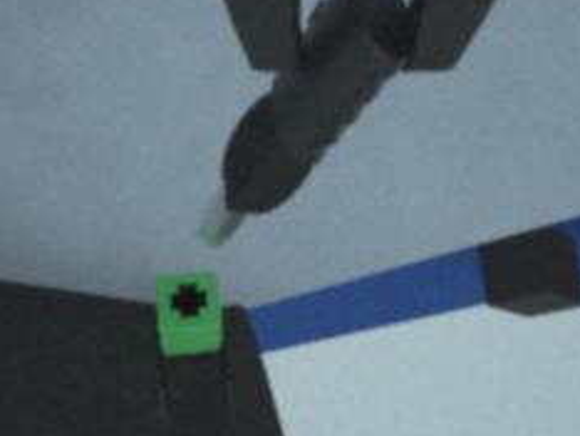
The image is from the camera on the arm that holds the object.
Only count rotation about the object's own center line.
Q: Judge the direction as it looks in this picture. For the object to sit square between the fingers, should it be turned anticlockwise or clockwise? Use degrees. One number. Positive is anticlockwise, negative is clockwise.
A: -9
